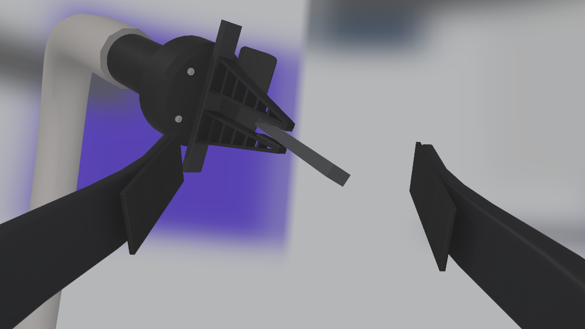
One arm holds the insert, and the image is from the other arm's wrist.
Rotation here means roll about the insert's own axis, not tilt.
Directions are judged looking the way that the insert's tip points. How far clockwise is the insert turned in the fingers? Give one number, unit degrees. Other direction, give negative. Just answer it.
-18
